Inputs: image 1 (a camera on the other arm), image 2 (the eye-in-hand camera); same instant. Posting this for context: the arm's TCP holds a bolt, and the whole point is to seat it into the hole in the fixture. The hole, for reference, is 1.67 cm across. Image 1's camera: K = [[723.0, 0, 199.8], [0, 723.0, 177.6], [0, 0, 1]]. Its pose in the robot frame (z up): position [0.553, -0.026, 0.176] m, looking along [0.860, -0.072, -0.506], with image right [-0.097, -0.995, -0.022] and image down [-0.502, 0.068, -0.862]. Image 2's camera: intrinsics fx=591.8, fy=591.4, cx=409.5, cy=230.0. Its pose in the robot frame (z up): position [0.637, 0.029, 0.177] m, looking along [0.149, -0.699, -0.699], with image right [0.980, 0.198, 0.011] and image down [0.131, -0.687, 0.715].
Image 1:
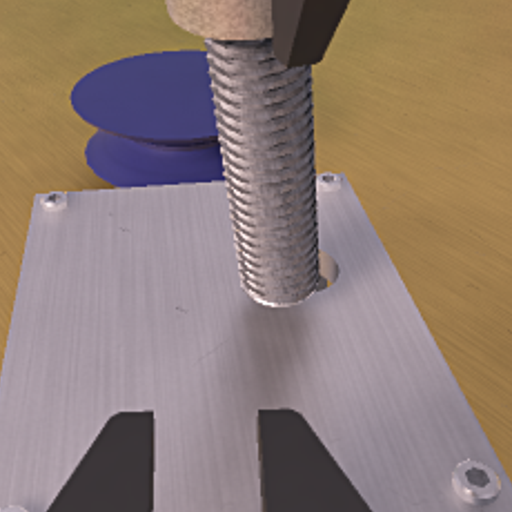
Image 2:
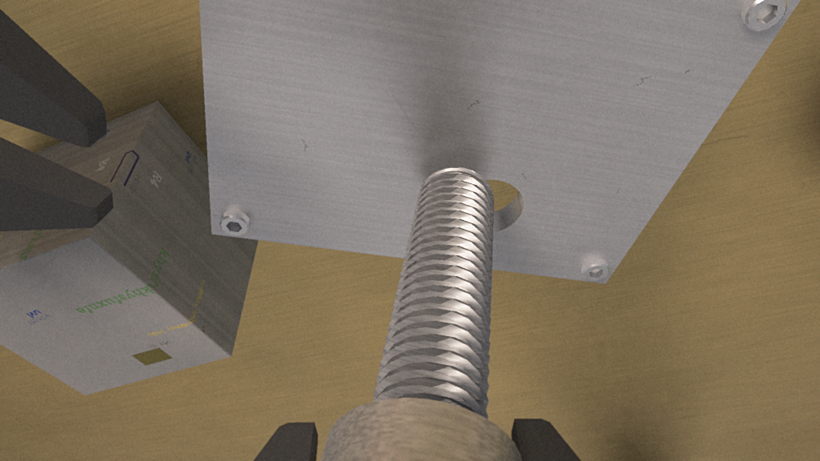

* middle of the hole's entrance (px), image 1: (299, 268)
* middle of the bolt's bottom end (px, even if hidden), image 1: (279, 277)
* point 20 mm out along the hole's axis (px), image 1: (303, 187)
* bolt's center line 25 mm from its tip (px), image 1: (271, 183)
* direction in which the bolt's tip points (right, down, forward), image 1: [0.13, 0.75, 0.65]
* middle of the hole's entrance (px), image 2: (486, 207)
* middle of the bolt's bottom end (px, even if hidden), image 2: (456, 197)
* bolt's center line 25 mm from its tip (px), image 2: (446, 275)
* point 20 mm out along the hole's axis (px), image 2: (496, 276)
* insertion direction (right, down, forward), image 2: [-0.01, -0.72, 0.70]
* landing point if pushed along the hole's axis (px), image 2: (454, 182)
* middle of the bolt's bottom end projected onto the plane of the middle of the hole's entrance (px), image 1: (279, 296)
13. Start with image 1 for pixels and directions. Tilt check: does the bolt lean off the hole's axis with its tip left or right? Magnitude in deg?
right, 4.9°
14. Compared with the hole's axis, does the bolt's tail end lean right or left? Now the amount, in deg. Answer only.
left, 4.9°
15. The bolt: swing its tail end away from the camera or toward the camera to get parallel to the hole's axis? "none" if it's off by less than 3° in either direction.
away
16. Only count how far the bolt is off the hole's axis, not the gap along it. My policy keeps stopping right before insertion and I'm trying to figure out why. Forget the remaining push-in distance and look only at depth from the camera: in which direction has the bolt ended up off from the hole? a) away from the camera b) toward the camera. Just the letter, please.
b
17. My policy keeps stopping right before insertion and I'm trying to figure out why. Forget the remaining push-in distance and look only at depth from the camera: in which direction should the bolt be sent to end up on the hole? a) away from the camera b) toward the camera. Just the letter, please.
a
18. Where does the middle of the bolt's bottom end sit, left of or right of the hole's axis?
left
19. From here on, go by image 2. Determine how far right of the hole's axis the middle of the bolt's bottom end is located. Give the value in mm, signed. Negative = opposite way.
-6
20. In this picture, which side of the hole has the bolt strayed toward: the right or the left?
It has strayed toward the left.
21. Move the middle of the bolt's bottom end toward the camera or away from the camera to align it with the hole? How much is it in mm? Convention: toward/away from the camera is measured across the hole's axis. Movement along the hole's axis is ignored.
away, 9 mm
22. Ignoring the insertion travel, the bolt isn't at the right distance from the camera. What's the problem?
It's too close to the camera.
